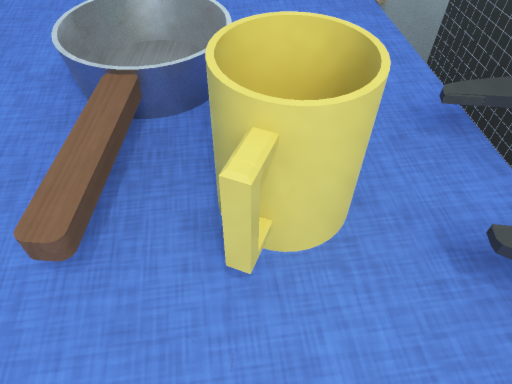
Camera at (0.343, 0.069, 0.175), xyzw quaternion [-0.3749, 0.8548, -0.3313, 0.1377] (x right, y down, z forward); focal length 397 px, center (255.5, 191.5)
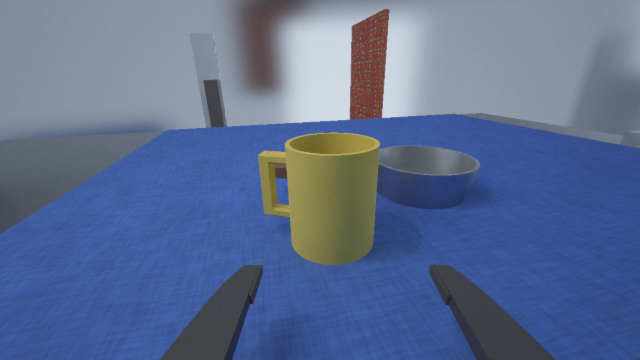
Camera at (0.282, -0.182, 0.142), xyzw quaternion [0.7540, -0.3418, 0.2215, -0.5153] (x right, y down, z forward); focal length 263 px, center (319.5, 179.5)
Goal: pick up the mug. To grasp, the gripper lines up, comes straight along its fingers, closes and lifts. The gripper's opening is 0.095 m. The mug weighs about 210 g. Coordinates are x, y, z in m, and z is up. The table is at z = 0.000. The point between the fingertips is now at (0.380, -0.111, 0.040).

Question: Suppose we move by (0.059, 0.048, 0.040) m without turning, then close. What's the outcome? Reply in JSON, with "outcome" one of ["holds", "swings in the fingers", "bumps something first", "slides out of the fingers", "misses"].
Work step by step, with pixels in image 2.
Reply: Open fingertips: (281, 161) and (403, 160)
Their height above the table: 0.080 m
Way in: clear.
The fingers overlap it by 0.026 m from their tips.
Width at the pads: 0.069 m
Once gripped, the pads press on it about 20° from head-on.
Weight: about 210 g
Center of mass: (325, 199)
The pads can hold that.
Answer: {"outcome": "holds"}

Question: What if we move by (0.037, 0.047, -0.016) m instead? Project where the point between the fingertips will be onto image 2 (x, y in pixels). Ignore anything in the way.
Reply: (325, 234)

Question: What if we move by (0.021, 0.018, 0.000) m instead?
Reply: (342, 240)

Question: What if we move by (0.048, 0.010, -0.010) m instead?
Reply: (373, 240)

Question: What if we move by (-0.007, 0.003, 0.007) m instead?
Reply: (333, 262)

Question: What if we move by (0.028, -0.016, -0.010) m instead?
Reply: (393, 269)

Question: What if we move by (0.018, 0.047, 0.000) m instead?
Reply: (308, 226)

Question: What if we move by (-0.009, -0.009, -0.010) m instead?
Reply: (348, 298)
